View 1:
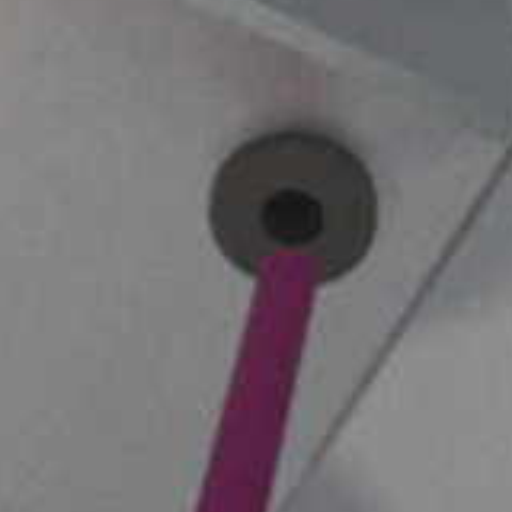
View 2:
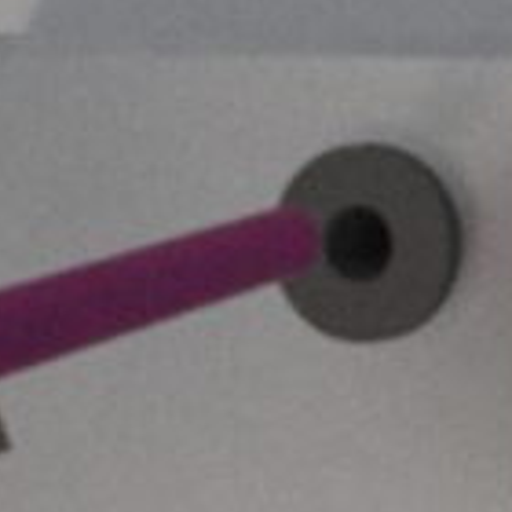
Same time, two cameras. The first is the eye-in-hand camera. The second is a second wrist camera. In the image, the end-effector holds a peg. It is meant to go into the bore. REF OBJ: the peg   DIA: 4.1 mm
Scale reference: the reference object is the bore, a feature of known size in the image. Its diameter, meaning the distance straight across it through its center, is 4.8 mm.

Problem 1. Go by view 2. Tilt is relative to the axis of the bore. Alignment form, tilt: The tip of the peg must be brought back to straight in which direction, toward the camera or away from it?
The tip must be brought back 5° away from the camera.
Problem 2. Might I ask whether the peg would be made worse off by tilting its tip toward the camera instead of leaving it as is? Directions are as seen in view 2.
Yes
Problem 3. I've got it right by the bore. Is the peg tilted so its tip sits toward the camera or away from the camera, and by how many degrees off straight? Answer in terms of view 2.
Tip toward the camera, 5°
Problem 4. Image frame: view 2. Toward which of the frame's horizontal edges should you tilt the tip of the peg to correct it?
Toward the bottom edge
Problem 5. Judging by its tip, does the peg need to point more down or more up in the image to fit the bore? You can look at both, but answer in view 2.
down
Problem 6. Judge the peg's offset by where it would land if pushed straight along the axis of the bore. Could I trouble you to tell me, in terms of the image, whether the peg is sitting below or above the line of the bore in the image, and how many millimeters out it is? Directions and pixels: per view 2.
Above, 1 mm
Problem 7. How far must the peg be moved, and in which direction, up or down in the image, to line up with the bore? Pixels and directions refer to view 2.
1 mm down
